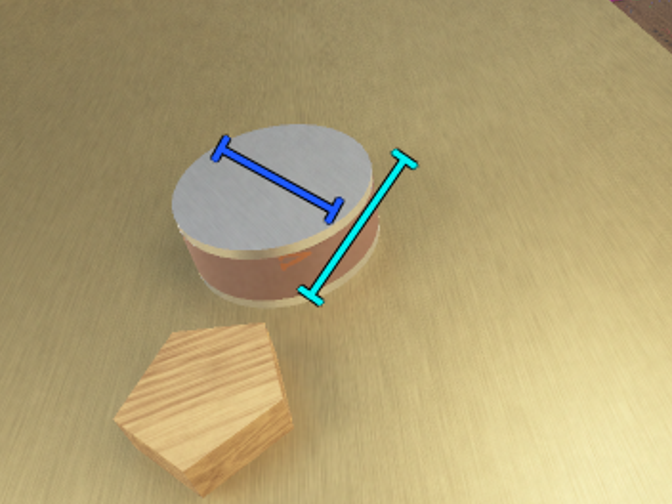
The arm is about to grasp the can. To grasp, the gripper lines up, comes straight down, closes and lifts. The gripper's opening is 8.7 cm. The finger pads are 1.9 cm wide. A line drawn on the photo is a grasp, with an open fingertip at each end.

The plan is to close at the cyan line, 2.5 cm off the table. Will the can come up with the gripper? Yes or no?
No
